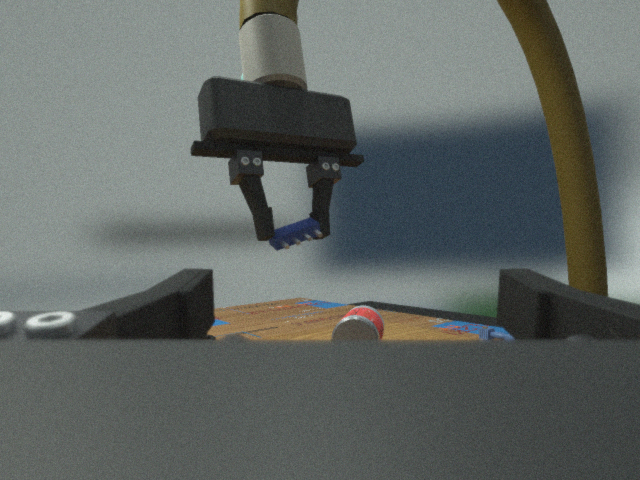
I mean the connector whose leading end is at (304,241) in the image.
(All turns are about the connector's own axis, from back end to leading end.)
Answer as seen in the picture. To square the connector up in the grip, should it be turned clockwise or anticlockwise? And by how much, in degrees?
19° clockwise
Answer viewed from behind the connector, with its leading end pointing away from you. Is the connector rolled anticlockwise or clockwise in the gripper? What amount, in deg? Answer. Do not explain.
19° clockwise
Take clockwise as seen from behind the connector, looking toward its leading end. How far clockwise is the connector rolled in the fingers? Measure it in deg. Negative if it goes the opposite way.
19
